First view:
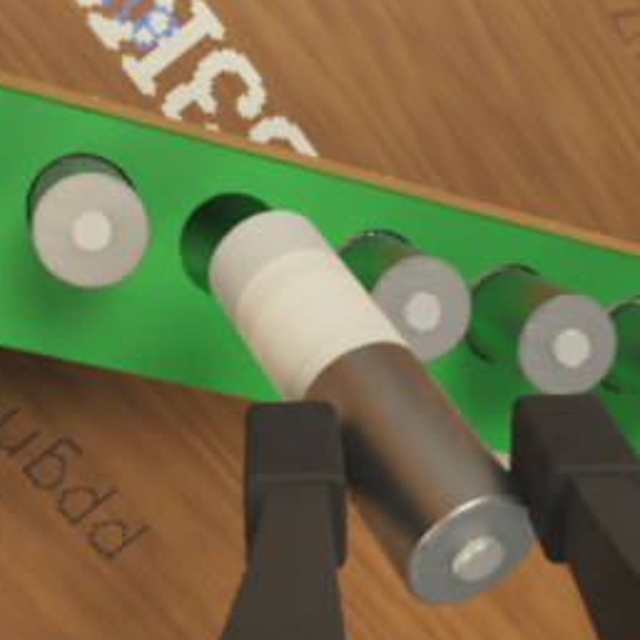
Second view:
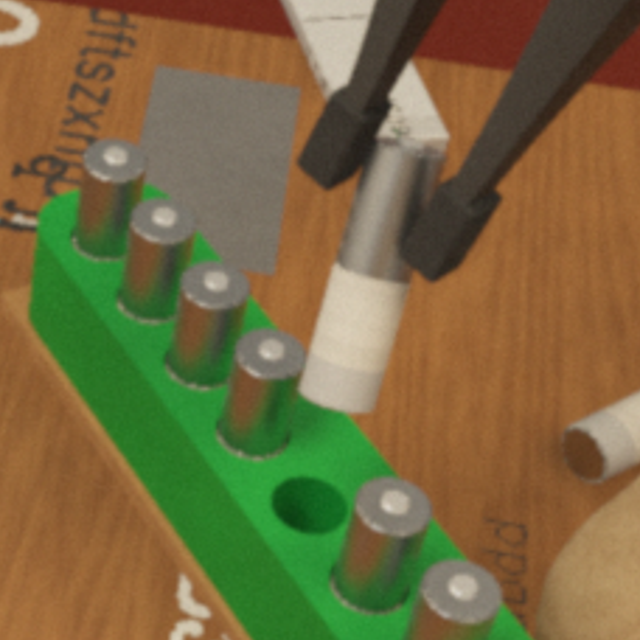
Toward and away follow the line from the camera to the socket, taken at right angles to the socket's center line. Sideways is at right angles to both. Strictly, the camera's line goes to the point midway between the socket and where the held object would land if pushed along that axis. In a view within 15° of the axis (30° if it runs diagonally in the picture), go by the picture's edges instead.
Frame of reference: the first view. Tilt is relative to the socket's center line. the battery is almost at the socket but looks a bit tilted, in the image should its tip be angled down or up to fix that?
its tip should be angled down.

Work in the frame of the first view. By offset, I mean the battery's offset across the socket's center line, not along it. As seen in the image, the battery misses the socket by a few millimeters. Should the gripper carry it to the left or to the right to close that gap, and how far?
To the right, 1 mm

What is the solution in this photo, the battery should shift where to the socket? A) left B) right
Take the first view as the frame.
B

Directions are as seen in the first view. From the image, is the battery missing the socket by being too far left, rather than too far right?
Yes

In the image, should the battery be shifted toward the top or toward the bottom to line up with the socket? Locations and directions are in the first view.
Toward the bottom

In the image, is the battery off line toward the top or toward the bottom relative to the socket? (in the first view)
Toward the top

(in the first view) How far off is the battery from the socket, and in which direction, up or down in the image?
3 mm up

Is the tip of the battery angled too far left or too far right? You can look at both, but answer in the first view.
Too far left

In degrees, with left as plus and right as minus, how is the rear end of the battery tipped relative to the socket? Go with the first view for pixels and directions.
-14°
